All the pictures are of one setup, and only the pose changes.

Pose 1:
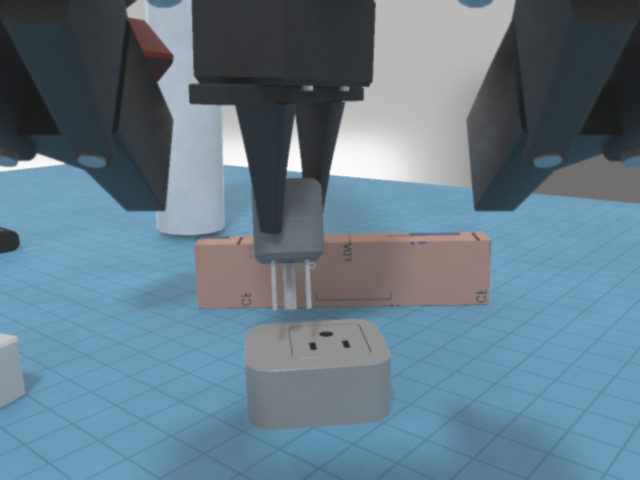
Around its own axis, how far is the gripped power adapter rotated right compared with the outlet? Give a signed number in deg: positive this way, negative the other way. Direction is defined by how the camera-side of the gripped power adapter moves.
-0.1

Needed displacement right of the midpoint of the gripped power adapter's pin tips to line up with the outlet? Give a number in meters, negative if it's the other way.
0.014

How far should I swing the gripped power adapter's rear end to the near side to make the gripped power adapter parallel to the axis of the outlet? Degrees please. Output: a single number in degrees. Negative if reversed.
20.2

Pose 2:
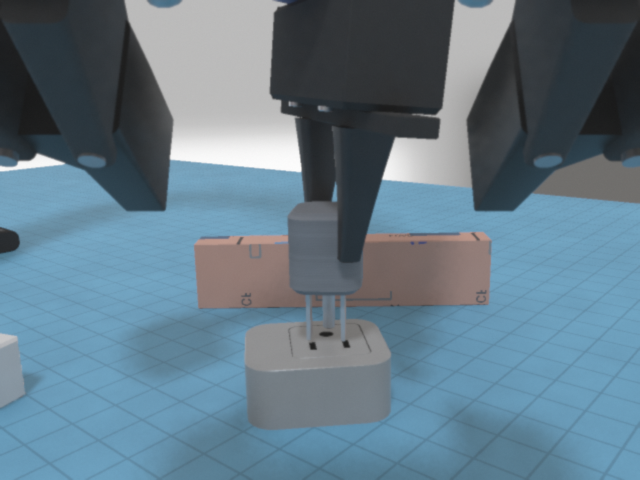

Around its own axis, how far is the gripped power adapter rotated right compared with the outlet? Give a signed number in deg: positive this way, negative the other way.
-11.6

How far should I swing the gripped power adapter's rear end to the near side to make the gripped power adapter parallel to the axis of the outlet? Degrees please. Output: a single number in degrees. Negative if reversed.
-0.1

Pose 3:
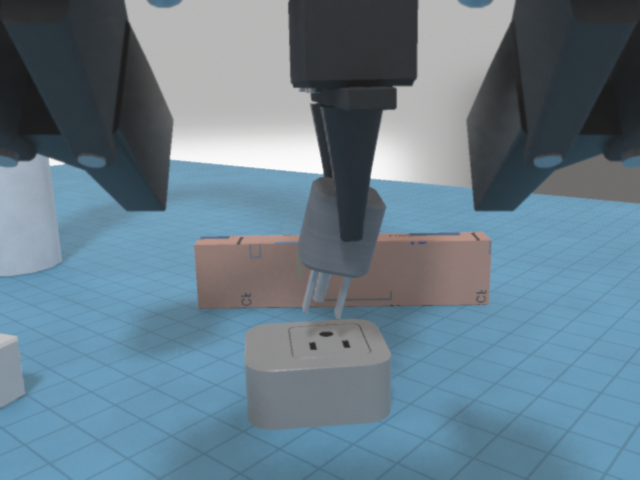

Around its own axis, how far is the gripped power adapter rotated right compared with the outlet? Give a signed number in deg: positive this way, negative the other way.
0.0

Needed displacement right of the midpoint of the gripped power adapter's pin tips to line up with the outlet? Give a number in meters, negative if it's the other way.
0.003

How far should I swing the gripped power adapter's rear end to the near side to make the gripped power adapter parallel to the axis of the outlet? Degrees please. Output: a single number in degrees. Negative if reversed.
-5.1

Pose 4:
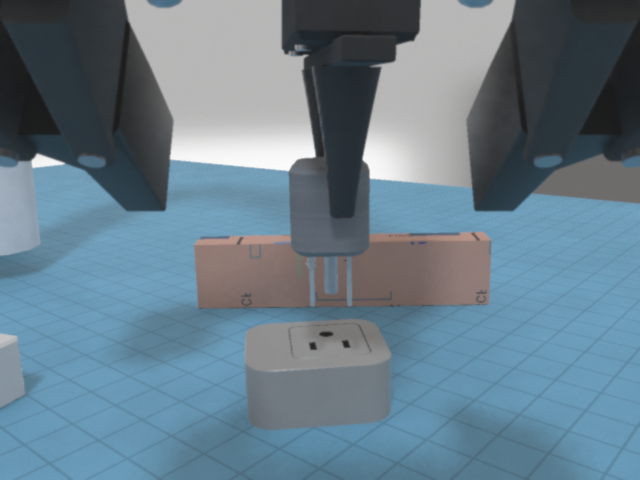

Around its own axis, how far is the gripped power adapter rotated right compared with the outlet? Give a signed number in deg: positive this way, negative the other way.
-7.2

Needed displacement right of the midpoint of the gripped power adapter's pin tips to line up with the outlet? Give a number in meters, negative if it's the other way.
-0.002

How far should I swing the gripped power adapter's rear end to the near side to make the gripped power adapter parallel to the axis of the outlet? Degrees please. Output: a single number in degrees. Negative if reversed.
-1.5

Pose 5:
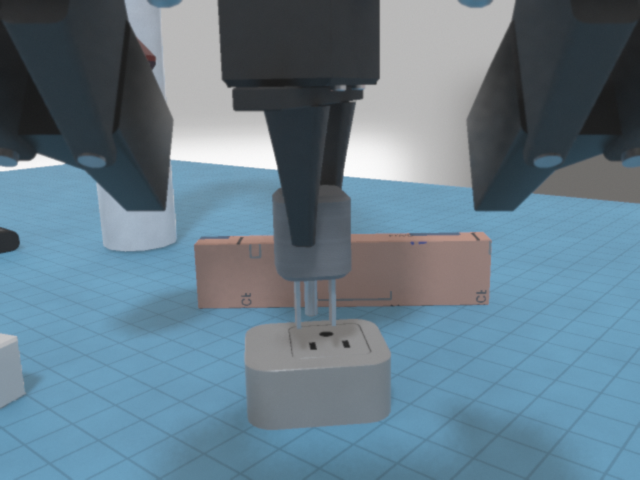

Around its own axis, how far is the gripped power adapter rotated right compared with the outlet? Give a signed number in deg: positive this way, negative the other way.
2.9

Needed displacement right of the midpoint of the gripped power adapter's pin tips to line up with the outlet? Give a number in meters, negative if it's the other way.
0.005

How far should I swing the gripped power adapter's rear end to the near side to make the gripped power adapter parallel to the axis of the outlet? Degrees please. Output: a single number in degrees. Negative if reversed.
0.0

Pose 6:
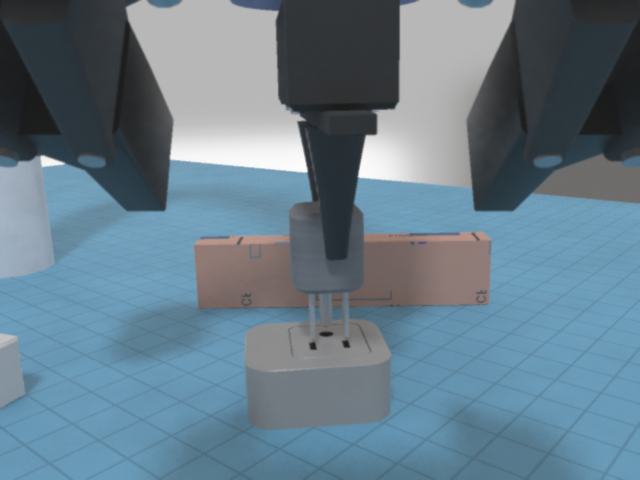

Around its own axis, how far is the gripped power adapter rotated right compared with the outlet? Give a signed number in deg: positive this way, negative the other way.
0.0

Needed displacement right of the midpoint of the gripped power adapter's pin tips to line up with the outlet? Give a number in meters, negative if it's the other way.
0.000

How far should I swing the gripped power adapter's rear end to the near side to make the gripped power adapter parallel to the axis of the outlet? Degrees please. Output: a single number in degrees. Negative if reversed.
0.0
